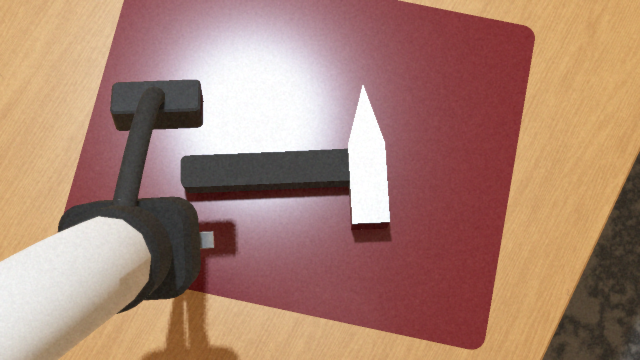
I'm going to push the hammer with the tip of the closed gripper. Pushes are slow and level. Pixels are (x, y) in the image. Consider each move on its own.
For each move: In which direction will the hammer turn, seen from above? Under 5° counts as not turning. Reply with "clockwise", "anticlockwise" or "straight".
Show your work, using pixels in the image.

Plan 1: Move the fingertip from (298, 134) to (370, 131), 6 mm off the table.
Center of mass: (359, 170)
Looking along the push, its line passes 38 mm left of the center of mass.
Pushing on the left turns it clockwise.
Answer: clockwise

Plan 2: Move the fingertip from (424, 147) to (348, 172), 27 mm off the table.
Center of mass: (359, 170)
Looking along the push, its line passes 1 mm left of the center of mass.
That leaves almost no lever to turn it.
Answer: straight

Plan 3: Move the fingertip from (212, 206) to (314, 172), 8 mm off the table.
Center of mass: (359, 170)
Looking along the push, its line passes 13 mm left of the center of mass.
Pushing on the left turns it clockwise.
Answer: clockwise

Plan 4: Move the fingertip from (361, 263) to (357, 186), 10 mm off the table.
Center of mass: (359, 170)
Looking along the push, its line passes 2 mm left of the center of mass.
That leaves almost no lever to turn it.
Answer: straight

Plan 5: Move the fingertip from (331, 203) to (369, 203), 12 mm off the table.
Center of mass: (359, 170)
Looking along the push, its line passes 29 mm right of the center of mass.
Pushing on the right turns it counterclockwise.
Answer: anticlockwise

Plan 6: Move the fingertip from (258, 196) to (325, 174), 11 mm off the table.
Center of mass: (359, 170)
Looking along the push, its line passes 7 mm left of the center of mass.
Pushing on the left turns it clockwise.
Answer: clockwise

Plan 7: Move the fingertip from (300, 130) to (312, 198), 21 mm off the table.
Center of mass: (359, 170)
Looking along the push, its line passes 45 mm right of the center of mass.
Pushing on the right turns it counterclockwise.
Answer: anticlockwise

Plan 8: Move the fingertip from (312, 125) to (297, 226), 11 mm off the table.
Center of mass: (359, 170)
Looking along the push, its line passes 46 mm right of the center of mass.
Pushing on the right turns it counterclockwise.
Answer: anticlockwise
